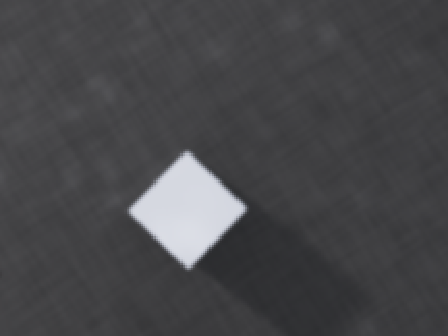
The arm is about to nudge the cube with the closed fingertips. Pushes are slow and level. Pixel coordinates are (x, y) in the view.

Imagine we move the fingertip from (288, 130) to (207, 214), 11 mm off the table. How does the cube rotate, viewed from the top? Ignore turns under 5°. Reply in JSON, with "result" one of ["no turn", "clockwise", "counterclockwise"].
{"result": "clockwise"}
